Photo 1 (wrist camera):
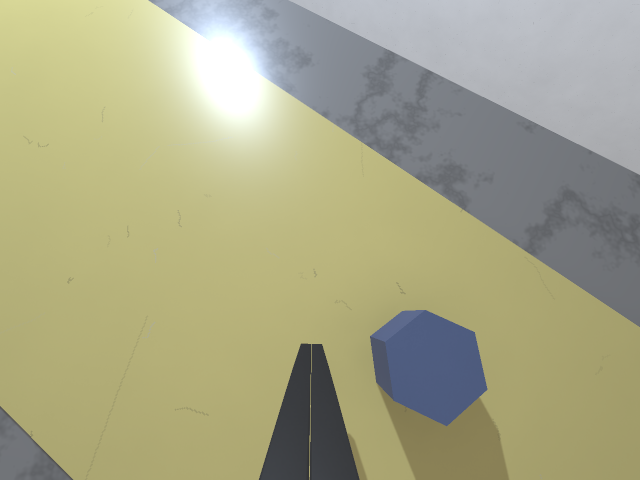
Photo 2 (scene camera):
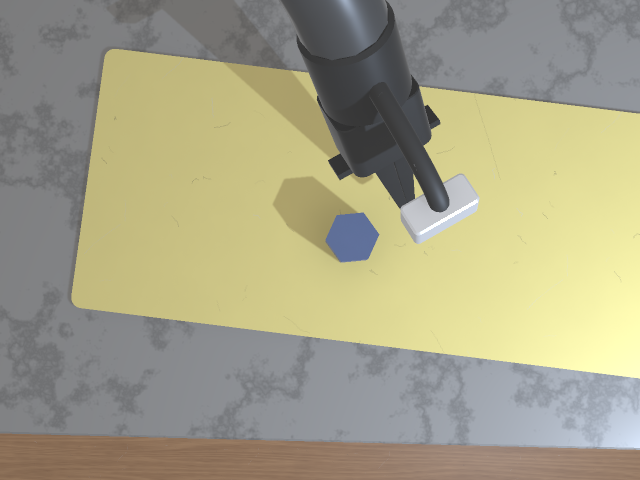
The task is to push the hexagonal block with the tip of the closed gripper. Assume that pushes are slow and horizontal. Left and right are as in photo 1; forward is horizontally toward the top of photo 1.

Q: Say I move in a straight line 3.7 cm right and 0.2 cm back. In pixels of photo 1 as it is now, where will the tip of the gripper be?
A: (397, 361)

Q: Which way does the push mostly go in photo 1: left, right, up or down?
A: right

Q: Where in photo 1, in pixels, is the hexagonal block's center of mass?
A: (421, 359)

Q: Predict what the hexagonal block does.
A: It slides along with almost no turn.

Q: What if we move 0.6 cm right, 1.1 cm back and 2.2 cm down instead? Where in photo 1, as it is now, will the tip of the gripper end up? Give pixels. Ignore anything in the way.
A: (322, 374)

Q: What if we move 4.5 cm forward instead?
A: (311, 252)
